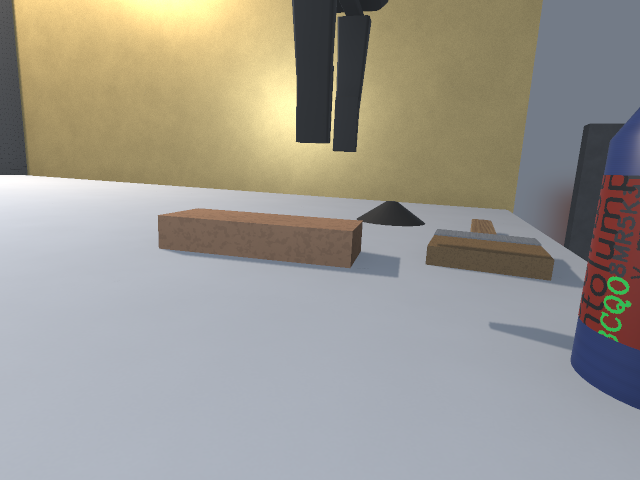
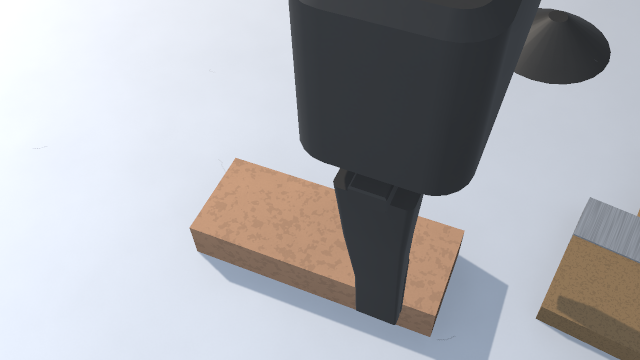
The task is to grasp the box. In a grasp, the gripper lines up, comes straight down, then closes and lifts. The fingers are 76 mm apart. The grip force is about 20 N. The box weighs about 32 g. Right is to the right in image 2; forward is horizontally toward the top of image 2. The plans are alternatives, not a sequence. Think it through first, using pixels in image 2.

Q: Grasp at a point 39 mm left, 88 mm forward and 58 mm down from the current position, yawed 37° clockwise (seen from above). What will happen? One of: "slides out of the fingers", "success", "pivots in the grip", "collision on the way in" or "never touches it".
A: Open fingertips: [260, 179] and [380, 127]
Their height above the table: 9 mm
Way in: a finger hits the box at [252, 163].
Answer: collision on the way in

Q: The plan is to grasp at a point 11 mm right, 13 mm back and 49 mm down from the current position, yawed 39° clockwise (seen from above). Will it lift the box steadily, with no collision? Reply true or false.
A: Open fingertips: [359, 345] and [504, 273]
Their height above the table: 19 mm
Way in: clear.
The fingers overlap it by 3 mm from their tips.
They meet a corner or a slope.
That's too steep for friction to hold.
Answer: false

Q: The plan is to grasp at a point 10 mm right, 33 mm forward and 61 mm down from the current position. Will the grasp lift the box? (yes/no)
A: Open fingertips: [392, 298] and [441, 181]
Their height above the table: 6 mm
Way in: a finger hits the box at [407, 291].
Answer: no

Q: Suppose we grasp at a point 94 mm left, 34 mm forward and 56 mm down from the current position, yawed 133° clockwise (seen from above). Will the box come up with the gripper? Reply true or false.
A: Open fingertips: [191, 179] and [234, 296]
Their height above the table: 11 mm
Way in: clear.
The fingers overlap it by 11 mm from their tips.
They meet a corner or a slope.
That's too steep for friction to hold.
Answer: false

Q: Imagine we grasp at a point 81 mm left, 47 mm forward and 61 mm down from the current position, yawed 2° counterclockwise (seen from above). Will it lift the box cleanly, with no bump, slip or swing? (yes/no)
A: Open fingertips: [204, 275] and [271, 163]
Their height above the table: 6 mm
Way in: clear.
The fingers overlap it by 15 mm from their tips.
Width at the pads: 47 mm
Once gripped, the pads press on it head-on.
Weight: about 32 g
Center of mass: [326, 241], 49 mm horizontally from the middle of where it's gripped
The pads can hold that.
Answer: yes
